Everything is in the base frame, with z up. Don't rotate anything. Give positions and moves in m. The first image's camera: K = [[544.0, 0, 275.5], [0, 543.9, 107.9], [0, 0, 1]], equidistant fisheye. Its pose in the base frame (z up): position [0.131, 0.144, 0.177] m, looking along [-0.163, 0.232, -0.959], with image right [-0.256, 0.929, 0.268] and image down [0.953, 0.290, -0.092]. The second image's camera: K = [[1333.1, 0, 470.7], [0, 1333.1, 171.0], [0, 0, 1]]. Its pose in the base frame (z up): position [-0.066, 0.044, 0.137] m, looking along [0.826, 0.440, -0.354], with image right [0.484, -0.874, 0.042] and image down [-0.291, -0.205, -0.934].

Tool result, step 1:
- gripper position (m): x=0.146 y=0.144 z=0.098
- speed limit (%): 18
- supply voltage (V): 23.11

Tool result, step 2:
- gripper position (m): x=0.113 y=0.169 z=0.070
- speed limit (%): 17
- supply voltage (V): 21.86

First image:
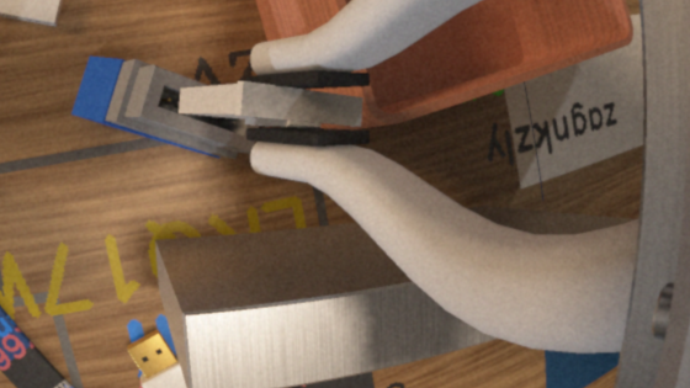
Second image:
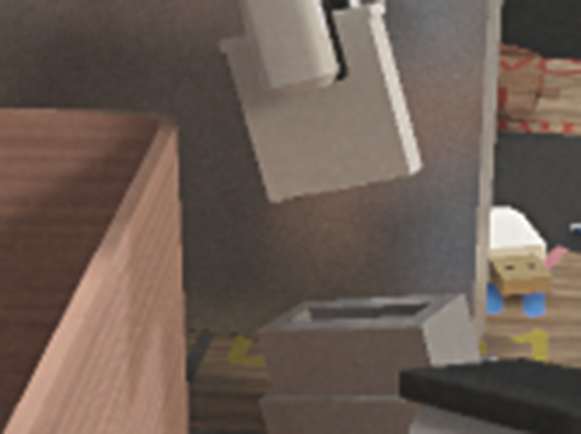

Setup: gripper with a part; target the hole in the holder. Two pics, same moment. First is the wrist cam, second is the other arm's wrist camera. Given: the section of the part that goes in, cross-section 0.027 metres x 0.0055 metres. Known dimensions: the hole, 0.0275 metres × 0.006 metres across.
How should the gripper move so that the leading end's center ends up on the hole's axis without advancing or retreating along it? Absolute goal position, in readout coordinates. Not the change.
x=0.113 y=0.173 z=0.069

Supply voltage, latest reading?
21.86 V

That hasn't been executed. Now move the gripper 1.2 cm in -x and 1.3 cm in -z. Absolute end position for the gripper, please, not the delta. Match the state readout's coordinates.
x=0.101 y=0.169 z=0.057
